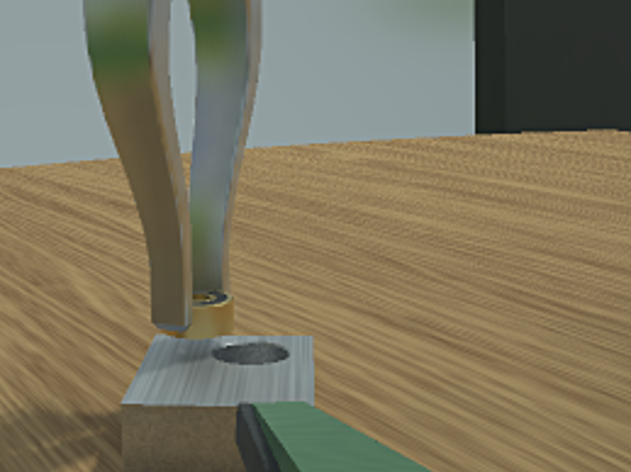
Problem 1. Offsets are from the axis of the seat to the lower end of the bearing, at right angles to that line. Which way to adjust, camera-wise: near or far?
Near.
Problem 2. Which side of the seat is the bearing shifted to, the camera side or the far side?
The far side, 6.6 mm.
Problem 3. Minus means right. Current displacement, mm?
14.0 mm
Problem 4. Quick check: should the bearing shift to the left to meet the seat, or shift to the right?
It should shift to the right.
